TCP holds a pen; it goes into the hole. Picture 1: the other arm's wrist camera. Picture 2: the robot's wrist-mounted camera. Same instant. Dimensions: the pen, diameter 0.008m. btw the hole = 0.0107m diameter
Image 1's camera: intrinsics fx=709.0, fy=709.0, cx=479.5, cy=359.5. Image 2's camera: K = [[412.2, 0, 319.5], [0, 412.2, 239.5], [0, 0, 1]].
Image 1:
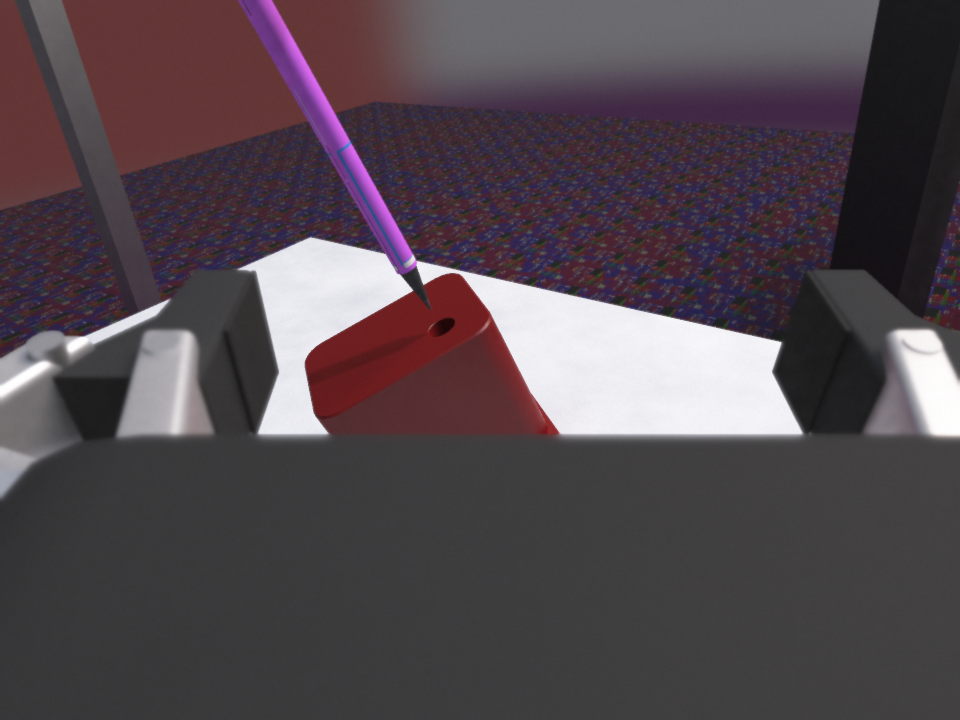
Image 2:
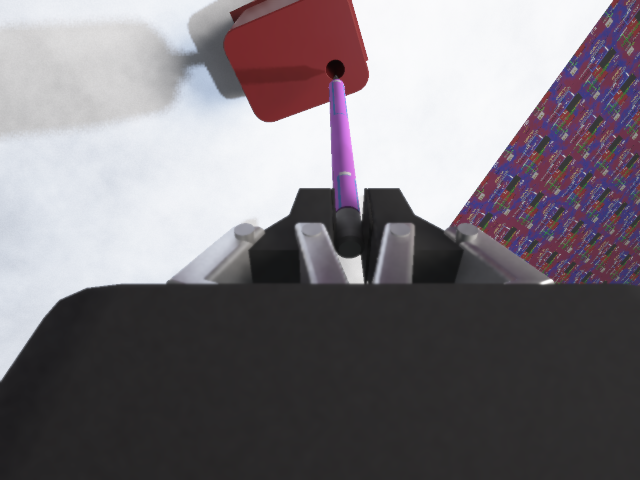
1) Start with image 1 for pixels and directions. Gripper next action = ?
It's lined up and straight, so guide it straight in.
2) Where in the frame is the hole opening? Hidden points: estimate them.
(441, 327)
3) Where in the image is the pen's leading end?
(430, 309)
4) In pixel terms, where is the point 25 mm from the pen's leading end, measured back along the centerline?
(398, 252)
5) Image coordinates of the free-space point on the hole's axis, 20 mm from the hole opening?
(416, 283)
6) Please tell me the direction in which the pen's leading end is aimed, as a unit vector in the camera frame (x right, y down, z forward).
[0.40, 0.74, 0.54]
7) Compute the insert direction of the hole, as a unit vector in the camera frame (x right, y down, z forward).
[0.40, 0.74, 0.55]
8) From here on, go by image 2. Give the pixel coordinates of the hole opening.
(335, 69)
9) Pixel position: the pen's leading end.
(335, 75)
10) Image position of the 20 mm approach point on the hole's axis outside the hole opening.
(336, 81)
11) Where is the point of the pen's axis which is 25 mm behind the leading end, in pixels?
(336, 91)
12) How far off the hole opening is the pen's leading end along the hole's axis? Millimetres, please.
9 mm
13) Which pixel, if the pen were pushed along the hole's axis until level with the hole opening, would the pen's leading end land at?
(335, 70)
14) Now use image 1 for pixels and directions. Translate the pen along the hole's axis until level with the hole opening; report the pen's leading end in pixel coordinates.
(441, 328)
